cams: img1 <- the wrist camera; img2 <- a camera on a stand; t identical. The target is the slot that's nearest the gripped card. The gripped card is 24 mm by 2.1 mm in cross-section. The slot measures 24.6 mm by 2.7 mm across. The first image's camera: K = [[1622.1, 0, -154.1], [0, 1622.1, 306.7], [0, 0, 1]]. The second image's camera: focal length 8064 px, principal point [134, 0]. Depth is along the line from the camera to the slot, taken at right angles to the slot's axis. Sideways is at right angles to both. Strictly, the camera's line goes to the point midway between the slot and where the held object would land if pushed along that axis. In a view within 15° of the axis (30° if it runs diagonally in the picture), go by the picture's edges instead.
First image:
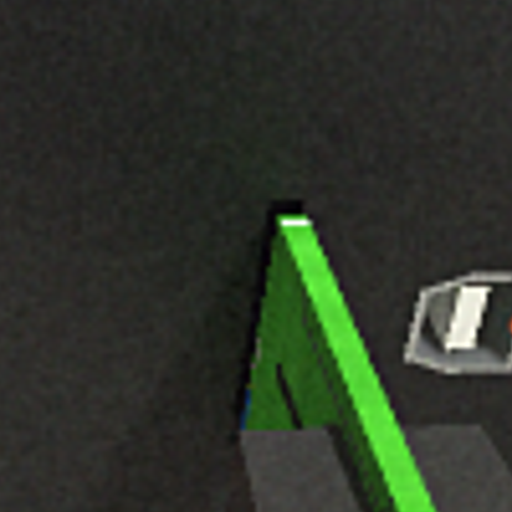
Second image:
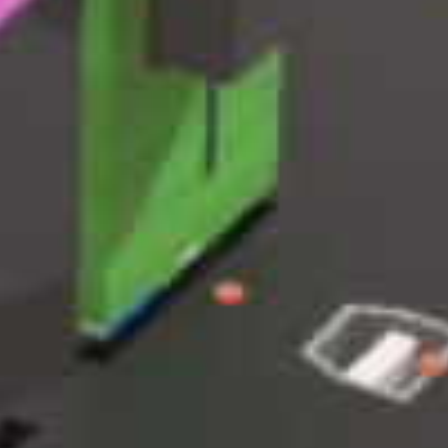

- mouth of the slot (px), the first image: [263, 328]
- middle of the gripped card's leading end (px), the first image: [269, 343]
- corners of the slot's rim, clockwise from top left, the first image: [269, 199], [304, 199], [259, 443], [227, 443]
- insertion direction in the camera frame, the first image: [-0.02, -0.60, 0.80]
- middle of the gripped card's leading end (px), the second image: [178, 256]
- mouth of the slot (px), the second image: [178, 279]
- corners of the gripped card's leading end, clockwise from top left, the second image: [78, 332], [250, 174], [275, 183], [104, 341]
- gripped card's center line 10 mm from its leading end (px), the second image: [181, 136]
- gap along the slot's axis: 1.9 mm
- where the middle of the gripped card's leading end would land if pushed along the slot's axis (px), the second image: [178, 279]
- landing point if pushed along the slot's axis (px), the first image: [263, 328]

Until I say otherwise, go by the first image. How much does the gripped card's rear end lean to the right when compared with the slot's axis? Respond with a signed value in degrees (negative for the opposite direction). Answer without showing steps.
0

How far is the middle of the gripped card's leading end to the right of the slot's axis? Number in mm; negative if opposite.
0.0
